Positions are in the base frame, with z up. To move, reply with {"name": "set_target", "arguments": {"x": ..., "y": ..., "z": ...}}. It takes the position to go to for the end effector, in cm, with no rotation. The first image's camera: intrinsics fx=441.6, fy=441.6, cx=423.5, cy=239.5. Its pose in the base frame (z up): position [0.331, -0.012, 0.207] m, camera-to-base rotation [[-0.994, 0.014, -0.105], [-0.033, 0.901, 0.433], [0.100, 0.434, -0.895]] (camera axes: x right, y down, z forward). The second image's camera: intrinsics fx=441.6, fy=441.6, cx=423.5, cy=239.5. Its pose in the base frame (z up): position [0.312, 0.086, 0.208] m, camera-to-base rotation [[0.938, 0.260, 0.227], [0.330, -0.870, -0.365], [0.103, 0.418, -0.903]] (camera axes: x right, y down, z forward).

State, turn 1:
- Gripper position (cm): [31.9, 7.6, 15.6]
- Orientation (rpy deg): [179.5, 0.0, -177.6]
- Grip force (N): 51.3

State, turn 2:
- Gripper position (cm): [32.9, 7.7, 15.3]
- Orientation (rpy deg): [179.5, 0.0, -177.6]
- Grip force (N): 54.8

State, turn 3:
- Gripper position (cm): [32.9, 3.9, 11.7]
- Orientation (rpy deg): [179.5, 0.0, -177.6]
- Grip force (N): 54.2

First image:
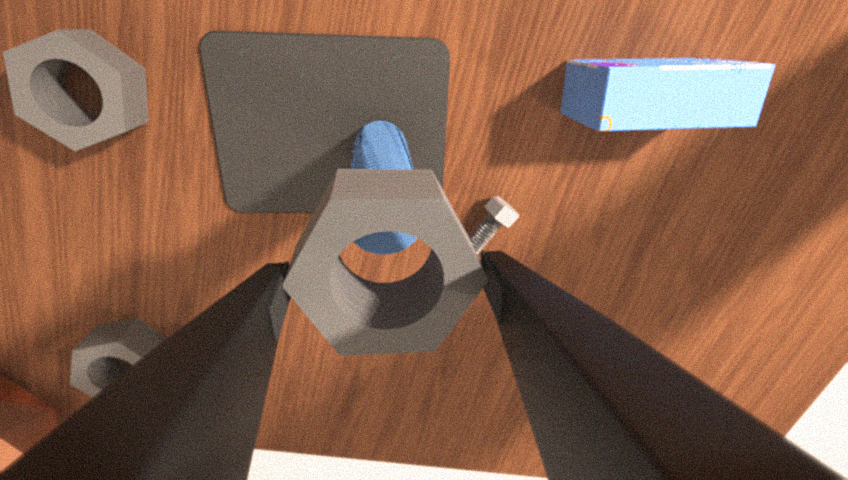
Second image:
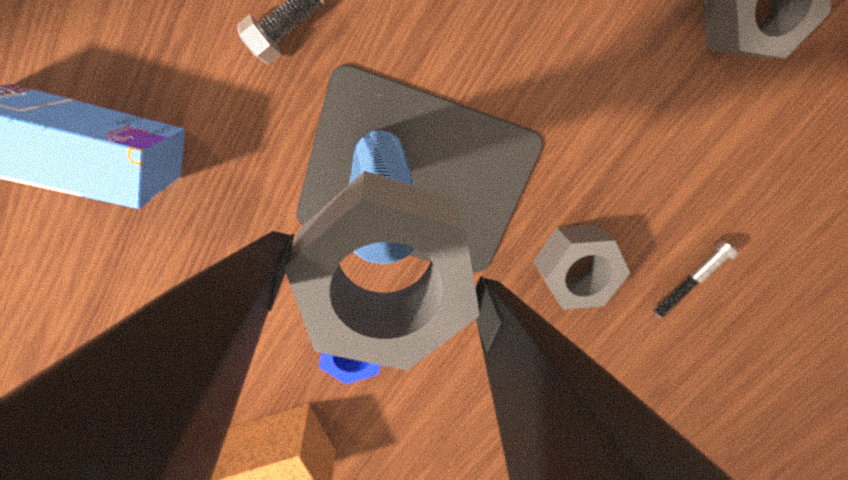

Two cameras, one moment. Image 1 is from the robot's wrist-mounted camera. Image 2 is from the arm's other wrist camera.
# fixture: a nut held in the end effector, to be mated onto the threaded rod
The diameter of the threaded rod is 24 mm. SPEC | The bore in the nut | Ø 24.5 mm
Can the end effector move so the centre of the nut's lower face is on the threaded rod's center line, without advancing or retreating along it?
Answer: {"name": "set_target", "arguments": {"x": 32.9, "y": 3.9, "z": 11.7}}
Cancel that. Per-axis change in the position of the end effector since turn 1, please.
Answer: [1.0, -3.7, -3.9]
